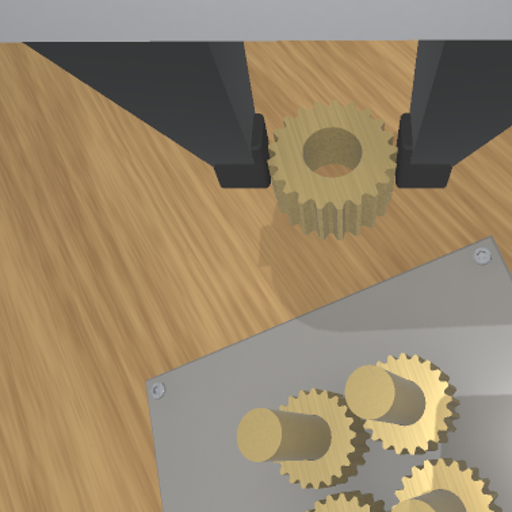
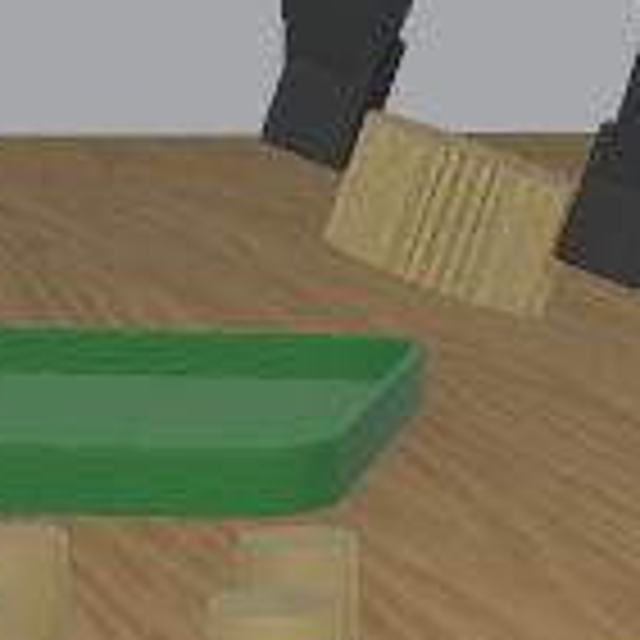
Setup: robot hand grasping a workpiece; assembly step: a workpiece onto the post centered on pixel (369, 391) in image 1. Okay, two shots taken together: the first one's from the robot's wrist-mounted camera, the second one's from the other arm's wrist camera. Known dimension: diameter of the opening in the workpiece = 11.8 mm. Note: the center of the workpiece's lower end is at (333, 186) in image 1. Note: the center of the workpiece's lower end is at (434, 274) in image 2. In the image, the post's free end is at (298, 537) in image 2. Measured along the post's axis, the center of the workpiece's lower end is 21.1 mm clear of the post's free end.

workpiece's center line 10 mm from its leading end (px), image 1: (332, 163)
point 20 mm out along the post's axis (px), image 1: (339, 382)
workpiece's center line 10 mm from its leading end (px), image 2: (465, 188)
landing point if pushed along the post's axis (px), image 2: (432, 466)
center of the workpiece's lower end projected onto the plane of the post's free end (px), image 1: (361, 219)

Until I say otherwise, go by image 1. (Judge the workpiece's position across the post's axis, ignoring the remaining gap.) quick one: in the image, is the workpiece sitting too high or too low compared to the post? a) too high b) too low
a

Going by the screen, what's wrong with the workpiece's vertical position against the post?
It's high

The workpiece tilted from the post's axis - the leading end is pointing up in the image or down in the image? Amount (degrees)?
down, 4.8°

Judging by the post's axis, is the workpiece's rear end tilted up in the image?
yes

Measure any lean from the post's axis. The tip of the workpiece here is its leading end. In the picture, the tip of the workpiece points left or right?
left

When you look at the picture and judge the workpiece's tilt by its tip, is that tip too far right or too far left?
The tip is too far left.

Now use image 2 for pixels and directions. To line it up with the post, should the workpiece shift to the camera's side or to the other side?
the camera's side

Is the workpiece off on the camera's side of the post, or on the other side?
the other side
